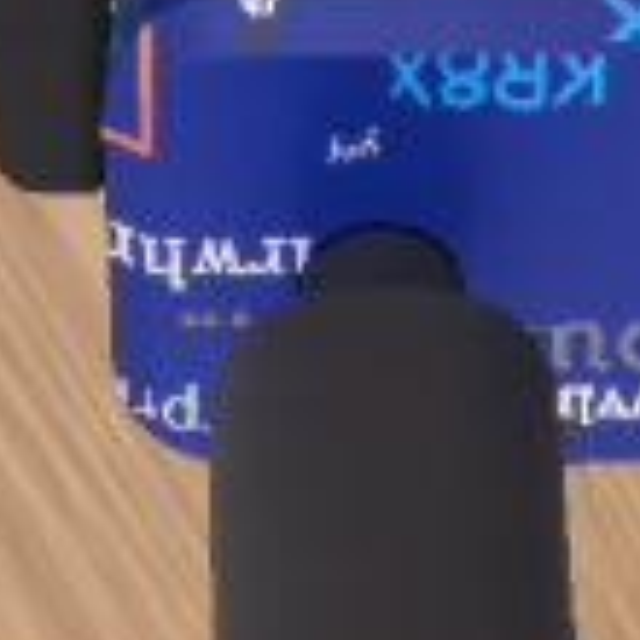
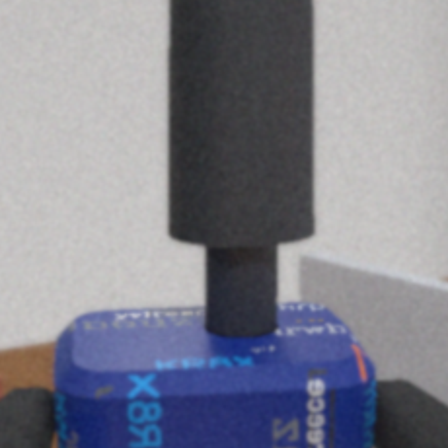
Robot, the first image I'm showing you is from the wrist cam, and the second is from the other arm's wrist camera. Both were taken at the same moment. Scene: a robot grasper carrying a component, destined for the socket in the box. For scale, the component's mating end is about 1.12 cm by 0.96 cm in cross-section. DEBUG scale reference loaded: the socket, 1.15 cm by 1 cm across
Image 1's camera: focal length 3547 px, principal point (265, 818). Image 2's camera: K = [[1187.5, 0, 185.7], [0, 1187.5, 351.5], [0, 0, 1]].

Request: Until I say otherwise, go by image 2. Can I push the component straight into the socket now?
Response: Yes. It's lined up and straight, so push it straight in.
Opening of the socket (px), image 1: (379, 300)
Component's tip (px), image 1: (379, 301)
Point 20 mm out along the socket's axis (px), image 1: (387, 486)
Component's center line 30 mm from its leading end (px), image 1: (391, 594)
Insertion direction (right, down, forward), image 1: [0.01, -0.61, 0.80]
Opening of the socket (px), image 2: (241, 326)
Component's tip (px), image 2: (241, 325)
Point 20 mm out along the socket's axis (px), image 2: (241, 175)
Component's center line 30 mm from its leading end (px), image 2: (241, 94)
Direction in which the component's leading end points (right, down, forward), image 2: [0.02, 0.94, 0.33]
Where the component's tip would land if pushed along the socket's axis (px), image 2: (241, 326)
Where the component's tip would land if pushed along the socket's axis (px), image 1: (379, 300)
